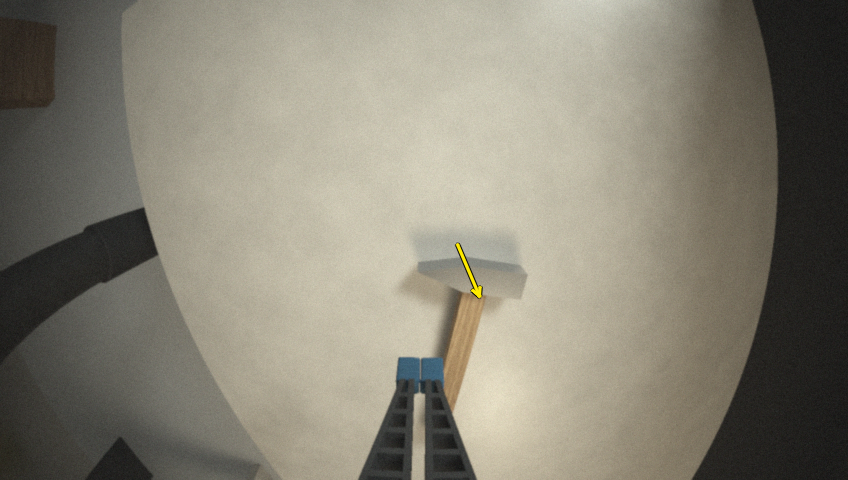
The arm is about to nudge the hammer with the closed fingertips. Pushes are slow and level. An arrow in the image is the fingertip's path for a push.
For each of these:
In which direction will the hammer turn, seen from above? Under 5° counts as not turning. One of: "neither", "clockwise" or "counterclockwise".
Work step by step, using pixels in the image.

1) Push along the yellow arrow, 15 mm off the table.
Center of mass: (476, 290)
Path: (457, 244) to (479, 296)
The line of the push goes through the center of mass.
That leaves almost no lever to turn it.
Answer: neither
